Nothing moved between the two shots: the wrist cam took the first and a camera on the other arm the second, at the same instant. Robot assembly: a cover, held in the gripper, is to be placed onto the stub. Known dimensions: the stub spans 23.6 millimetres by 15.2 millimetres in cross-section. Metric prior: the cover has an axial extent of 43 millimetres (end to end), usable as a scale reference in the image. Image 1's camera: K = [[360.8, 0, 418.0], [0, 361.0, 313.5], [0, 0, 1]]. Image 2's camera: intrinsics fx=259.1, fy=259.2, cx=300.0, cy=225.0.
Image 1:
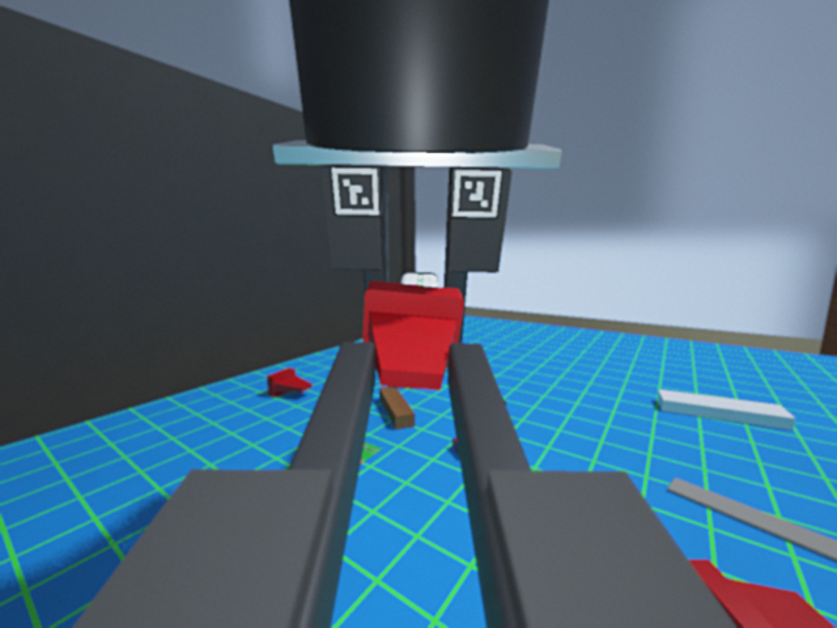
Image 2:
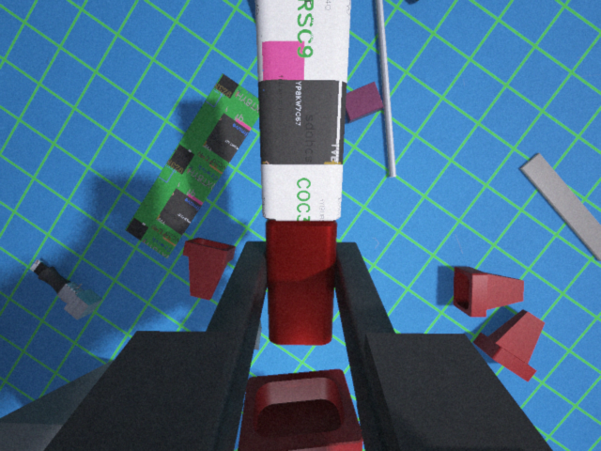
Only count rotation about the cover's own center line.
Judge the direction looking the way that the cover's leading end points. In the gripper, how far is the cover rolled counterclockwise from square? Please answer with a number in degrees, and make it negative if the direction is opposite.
-5
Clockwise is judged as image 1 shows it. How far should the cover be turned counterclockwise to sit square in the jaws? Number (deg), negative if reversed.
5
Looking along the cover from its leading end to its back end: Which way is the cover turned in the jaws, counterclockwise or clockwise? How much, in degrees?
counterclockwise, 5°
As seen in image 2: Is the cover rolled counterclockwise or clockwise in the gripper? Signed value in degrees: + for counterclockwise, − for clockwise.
5
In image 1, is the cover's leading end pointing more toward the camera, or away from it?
away
